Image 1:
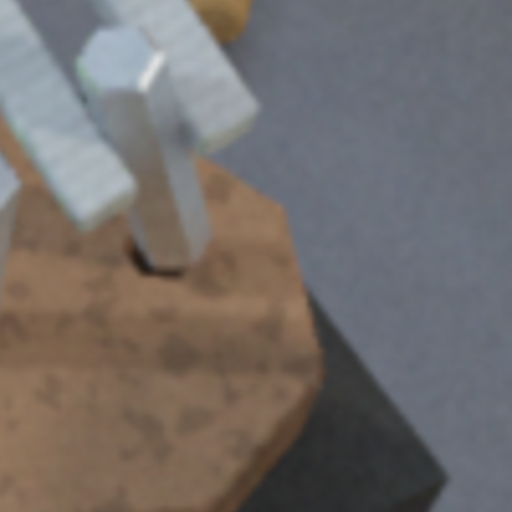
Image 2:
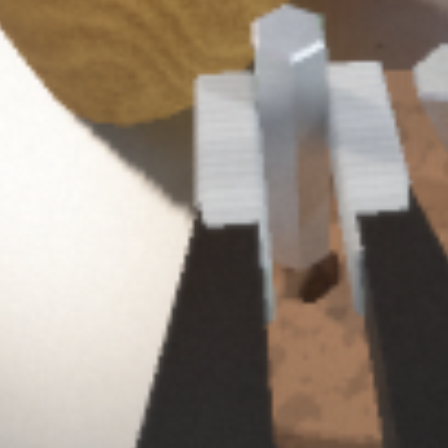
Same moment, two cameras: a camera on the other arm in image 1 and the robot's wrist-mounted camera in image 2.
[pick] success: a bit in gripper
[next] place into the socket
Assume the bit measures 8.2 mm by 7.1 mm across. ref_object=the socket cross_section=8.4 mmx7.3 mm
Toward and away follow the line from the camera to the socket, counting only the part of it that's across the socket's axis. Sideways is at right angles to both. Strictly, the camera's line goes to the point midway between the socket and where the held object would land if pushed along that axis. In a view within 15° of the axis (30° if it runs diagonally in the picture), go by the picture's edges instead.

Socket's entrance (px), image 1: (159, 250)
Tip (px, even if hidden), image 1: (174, 240)
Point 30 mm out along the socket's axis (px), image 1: (211, 69)
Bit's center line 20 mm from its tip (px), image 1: (146, 150)
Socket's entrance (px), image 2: (311, 275)
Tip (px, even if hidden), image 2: (298, 245)
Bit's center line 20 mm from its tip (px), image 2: (293, 140)
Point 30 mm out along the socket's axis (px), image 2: (209, 131)
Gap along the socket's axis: 4.1 mm
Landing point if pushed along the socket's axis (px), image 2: (310, 263)
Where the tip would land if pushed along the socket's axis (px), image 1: (168, 262)
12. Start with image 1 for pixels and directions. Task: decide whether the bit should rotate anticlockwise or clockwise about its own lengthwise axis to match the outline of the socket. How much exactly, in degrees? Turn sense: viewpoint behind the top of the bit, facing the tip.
0 degrees
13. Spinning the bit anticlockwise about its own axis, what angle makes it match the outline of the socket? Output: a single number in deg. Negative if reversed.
0
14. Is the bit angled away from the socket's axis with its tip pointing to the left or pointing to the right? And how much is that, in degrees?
15 degrees right
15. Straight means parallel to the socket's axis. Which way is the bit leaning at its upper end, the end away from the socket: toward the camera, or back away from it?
Toward the camera
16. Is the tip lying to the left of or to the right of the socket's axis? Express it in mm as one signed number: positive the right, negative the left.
1.3
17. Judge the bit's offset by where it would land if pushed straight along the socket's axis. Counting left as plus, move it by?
1.3 mm
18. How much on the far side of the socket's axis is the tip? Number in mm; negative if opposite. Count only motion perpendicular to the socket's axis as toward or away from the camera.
-1.3
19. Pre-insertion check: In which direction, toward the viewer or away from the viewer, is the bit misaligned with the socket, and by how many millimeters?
Toward the viewer, 1.3 mm
